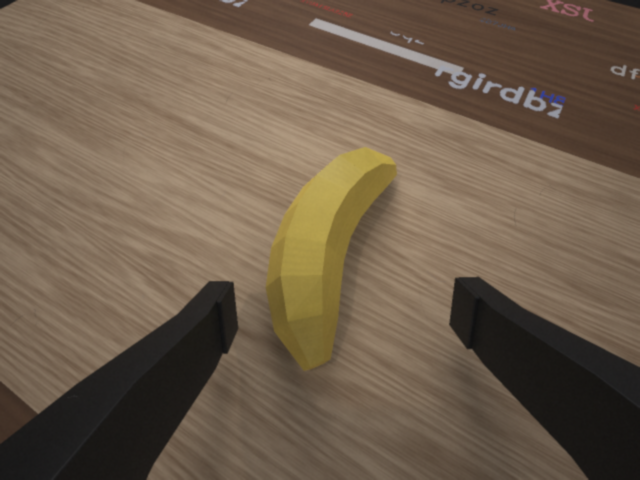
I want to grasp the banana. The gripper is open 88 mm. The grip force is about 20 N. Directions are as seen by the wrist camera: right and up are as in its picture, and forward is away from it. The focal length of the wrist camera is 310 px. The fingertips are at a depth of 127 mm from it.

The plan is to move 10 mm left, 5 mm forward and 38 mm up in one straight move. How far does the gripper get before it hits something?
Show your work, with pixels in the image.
Path of the gripper's tip: (344, 303) to (319, 210)
Height above the table: 16 mm to 29 mm
Nothing is in the way.
Answer: All the way
